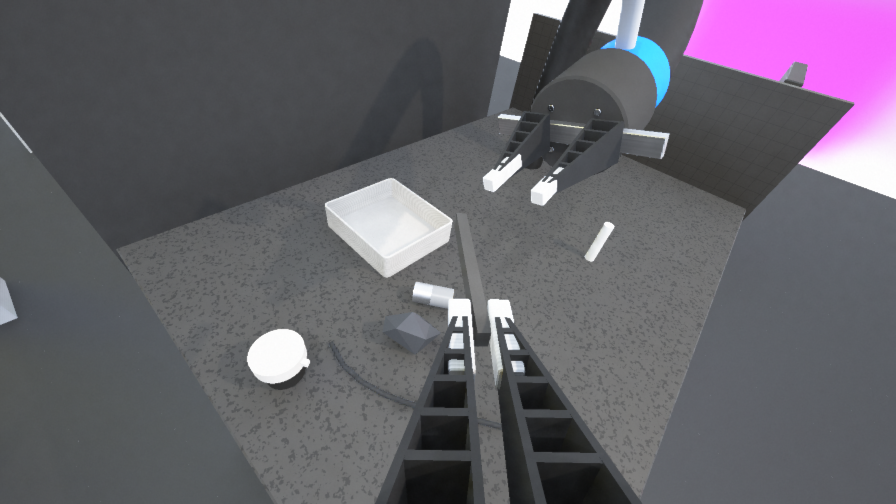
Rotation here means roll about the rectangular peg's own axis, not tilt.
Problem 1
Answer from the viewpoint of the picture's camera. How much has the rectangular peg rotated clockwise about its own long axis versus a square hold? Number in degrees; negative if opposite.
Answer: 5.9
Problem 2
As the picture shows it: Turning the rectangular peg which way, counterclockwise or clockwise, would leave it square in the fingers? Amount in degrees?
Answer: Counterclockwise, 5.9°
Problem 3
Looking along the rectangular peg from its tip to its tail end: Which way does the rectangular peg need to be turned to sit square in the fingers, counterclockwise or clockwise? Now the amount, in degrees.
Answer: Clockwise, 5.9°
